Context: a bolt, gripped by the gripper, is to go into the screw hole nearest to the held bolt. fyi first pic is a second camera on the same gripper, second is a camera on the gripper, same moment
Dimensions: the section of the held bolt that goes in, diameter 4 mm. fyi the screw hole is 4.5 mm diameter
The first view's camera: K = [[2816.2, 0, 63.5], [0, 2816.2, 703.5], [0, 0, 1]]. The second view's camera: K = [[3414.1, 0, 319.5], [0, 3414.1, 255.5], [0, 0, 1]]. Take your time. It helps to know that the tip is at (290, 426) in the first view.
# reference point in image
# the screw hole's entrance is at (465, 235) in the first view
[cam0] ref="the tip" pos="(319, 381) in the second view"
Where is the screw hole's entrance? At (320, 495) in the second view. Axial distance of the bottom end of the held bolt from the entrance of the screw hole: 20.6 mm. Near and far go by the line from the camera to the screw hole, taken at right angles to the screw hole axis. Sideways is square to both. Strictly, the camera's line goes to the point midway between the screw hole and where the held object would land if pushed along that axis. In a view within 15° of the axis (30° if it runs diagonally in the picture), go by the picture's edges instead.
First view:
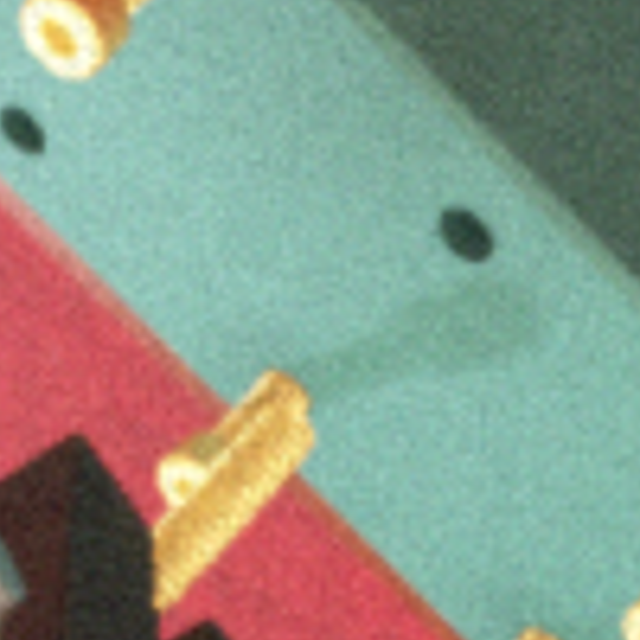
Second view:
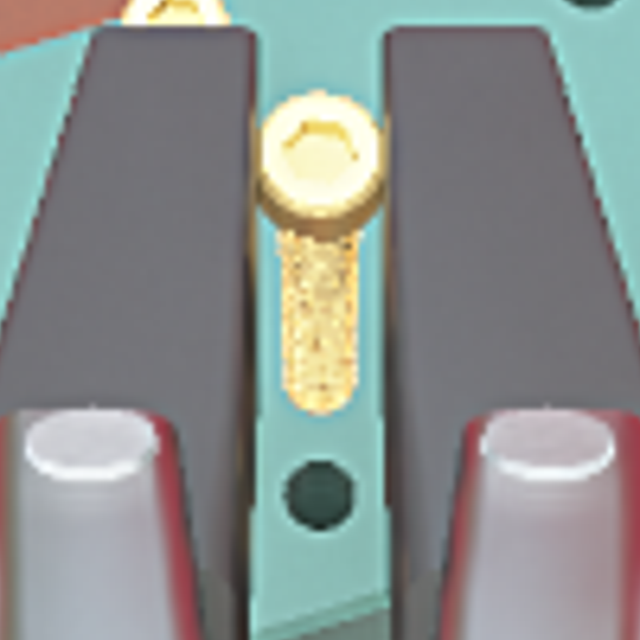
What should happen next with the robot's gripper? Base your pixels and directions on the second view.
It's lined up and straight, so guide it straight in.
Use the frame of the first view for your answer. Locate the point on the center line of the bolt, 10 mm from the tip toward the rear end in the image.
(198, 527)
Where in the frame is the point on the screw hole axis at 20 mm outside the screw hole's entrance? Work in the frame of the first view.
(295, 420)
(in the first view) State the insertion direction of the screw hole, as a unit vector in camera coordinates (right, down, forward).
[0.60, -0.66, 0.45]
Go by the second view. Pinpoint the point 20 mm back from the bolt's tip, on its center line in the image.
(319, 246)
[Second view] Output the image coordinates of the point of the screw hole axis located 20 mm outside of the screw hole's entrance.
(320, 385)
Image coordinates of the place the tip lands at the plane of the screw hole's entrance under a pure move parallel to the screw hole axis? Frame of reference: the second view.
(319, 495)
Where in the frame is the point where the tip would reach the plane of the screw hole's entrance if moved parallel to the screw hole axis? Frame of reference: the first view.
(466, 235)
